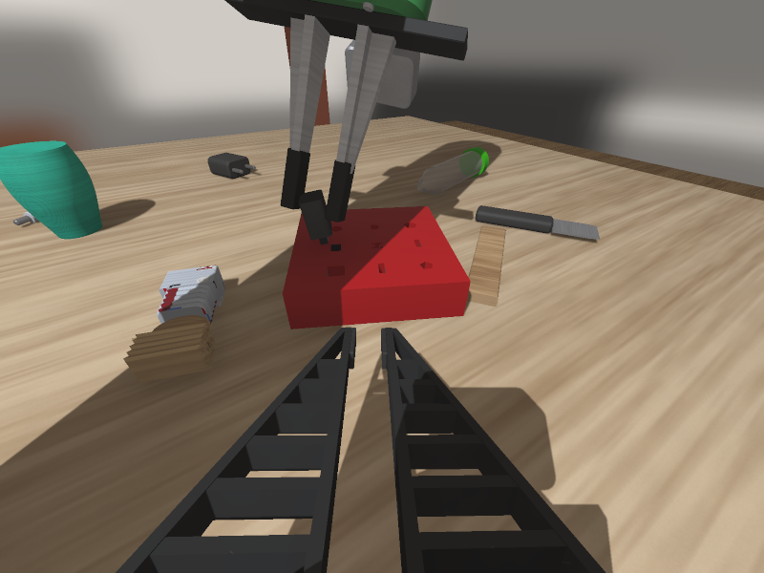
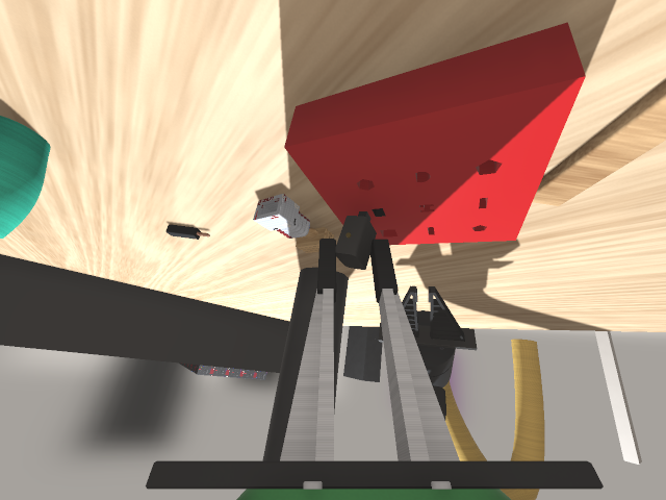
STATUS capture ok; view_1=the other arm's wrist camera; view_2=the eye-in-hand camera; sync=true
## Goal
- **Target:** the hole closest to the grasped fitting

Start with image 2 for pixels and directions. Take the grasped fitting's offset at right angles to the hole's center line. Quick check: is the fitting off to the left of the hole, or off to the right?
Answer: It's off to the left.
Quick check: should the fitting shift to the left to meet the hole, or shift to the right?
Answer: It should shift to the right.
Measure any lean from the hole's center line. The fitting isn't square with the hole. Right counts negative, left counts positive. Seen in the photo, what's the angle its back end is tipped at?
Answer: 10.1°
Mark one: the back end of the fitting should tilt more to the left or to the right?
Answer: right
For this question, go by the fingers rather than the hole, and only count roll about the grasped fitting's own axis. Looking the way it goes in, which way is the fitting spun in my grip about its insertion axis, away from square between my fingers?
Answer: Counterclockwise
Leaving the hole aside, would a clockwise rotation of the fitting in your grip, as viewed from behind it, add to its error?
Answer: No
